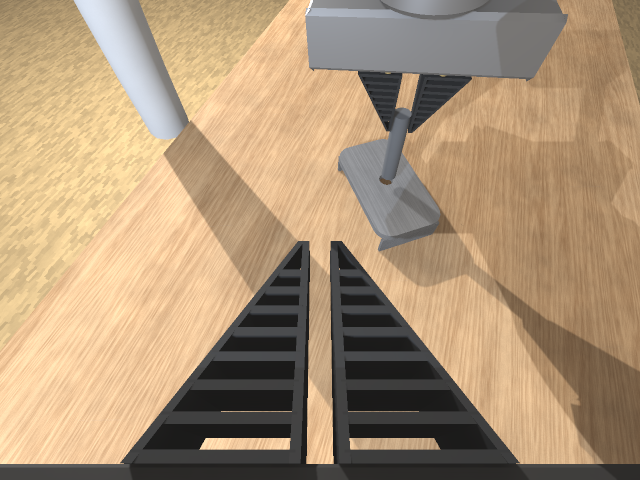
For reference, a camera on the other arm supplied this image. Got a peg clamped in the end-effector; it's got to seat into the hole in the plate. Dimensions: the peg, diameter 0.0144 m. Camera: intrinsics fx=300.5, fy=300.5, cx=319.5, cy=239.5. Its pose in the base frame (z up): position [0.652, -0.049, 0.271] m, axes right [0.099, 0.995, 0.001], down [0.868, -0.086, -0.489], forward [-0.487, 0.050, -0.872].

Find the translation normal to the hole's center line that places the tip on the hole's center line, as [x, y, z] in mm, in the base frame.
[-3.7, 0.7, 0.0]
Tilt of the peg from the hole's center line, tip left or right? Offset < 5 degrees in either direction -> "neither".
neither
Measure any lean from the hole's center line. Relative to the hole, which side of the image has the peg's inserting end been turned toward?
Right
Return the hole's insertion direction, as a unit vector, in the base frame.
[0.00, 0.00, -1.00]
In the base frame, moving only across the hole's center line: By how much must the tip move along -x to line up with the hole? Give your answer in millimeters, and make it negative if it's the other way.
4
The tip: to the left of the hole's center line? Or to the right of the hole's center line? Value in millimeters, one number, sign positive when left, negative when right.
-1
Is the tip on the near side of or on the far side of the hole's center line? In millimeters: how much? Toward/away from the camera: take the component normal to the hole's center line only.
4 mm to the near side
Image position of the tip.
[388, 174]
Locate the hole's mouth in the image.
[386, 179]
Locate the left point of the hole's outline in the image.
[379, 177]
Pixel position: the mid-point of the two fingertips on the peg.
[399, 128]
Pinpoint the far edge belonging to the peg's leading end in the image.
[390, 169]
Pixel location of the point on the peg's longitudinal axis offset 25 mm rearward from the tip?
[392, 156]
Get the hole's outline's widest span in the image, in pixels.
14
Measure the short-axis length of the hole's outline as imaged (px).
11
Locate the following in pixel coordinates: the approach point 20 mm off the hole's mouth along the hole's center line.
[390, 165]
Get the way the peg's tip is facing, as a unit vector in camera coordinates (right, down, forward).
[0.04, 0.49, 0.87]
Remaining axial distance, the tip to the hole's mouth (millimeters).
11 mm
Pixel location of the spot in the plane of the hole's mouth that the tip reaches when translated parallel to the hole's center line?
[386, 182]
